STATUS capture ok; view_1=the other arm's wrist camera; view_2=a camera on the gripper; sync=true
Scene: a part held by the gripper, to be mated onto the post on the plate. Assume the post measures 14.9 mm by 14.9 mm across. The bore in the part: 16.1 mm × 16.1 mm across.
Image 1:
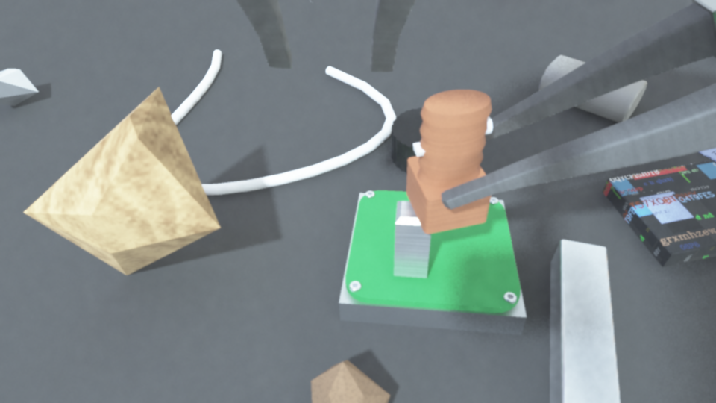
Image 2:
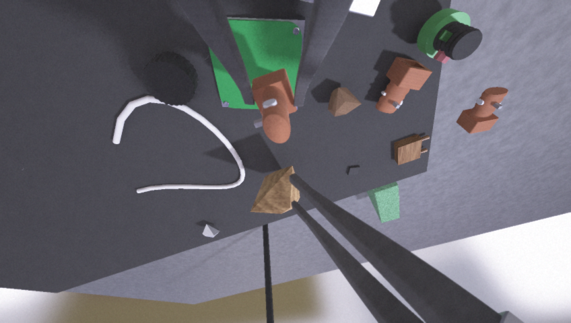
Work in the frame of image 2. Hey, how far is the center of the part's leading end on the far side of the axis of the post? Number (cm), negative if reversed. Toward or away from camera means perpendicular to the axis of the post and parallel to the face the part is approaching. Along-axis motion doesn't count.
-1.2

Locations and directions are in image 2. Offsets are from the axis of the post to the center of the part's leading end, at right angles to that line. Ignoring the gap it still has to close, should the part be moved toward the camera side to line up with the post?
No

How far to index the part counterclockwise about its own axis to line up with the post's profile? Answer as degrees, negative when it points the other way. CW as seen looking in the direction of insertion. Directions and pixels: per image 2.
-19

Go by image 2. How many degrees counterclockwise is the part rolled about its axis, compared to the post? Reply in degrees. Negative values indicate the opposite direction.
19

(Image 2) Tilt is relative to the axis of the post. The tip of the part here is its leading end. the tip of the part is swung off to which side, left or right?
left

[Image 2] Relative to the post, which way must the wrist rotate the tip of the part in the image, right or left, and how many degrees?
Right, 6 degrees

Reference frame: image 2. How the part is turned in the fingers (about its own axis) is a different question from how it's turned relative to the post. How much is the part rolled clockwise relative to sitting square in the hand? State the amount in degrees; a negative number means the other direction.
-19

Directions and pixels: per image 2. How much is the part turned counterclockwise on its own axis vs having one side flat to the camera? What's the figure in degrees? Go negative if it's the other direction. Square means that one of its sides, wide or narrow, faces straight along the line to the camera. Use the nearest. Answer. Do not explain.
16

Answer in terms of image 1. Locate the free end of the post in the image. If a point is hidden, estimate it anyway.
(414, 209)

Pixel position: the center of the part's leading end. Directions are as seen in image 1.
(444, 206)

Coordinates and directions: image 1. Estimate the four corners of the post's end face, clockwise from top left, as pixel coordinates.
(401, 200), (427, 202), (427, 218), (400, 217)

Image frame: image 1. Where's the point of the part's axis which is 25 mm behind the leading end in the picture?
(450, 159)

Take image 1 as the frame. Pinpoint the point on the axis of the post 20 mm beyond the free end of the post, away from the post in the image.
(416, 170)

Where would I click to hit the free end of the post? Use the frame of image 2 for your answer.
(275, 102)

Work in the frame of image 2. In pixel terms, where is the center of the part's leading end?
(274, 89)

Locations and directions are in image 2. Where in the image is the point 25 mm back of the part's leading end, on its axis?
(275, 106)

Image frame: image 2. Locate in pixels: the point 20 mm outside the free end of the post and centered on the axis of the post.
(274, 116)

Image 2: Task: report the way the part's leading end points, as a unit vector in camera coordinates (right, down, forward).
[-0.07, -0.74, 0.67]

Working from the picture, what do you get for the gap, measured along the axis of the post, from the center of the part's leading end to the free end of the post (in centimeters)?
0.2 cm

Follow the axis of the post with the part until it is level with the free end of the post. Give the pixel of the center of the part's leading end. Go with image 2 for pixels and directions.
(274, 88)

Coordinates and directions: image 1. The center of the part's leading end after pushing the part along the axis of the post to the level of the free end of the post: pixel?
(444, 209)

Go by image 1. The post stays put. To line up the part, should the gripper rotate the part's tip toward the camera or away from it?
Rotate the tip 6° toward the camera.

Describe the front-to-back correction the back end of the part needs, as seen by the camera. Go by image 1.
Leaning away from the camera
